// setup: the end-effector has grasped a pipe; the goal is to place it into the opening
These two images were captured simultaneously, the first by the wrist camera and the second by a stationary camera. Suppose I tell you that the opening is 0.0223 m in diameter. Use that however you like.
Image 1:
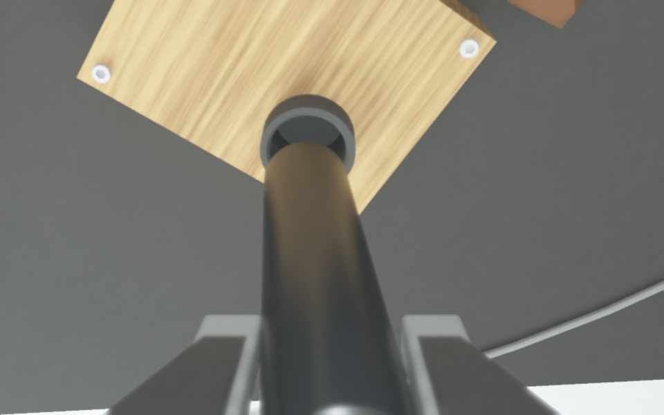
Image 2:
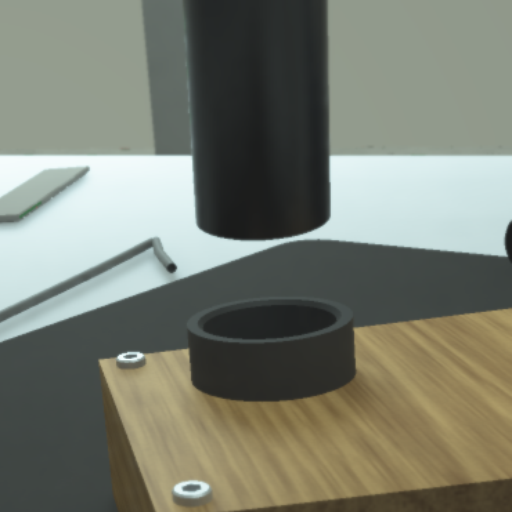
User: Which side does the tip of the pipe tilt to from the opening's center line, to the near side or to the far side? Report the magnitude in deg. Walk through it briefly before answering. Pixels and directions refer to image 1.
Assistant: If it were straight, the pipe would be seen about 28° from end-on
It's seen about 21° from end-on
Its tail end leans 28 - 21 = 7° to the near side, so its tip points to the far side
So: Far side, 7°
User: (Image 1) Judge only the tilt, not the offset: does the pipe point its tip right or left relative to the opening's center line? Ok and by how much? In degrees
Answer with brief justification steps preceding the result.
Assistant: Tip at [305, 181]
50 mm back along its center line: [317, 272]
If it were straight, that would be at [298, 297]
The difference has a component of 17.7 px right
At about 5.0 px/mm, that's 17.7 / 5.0 = 3.5 mm
Its tail end leans asin(3.5 / 50) = 4° that way, so its tip points left
So: Left, 4°
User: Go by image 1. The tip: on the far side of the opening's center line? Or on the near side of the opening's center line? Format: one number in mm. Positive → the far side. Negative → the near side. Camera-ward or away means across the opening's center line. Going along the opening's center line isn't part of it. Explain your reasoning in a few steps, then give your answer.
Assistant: Image 1: tip at [305, 181], opening at [307, 152]
Image 2: tip at [262, 217], opening at [268, 318]
Let g be the gap along the axis, d the offset away from image 1's camera, and s the offset to the right in image 1
s ≈ -0.1 mm
In image 1 it looks 7.6 mm out along the axis: 0.43 g + 0.9 d = 7.6
In image 2 it looks 17.1 mm out along the axis: 0.96 g + 0.21 d - 0.19 s = 17.1
Solving: g = 17.8 mm, d = -0.1 mm
So: -0.1
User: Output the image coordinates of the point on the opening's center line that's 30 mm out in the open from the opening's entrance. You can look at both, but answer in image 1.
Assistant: [304, 204]
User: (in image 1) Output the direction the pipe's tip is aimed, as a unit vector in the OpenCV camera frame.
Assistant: [-0.08, -0.40, 0.91]
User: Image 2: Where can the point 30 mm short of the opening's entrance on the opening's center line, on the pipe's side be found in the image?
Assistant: [256, 145]
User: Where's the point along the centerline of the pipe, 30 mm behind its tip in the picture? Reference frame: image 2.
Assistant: [255, 39]
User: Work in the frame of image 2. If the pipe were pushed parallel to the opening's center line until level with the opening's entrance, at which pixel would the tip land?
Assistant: [269, 318]
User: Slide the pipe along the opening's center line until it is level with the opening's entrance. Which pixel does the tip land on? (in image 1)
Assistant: [307, 152]
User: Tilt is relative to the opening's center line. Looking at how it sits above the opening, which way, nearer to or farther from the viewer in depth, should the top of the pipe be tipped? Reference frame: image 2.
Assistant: Away from the viewer
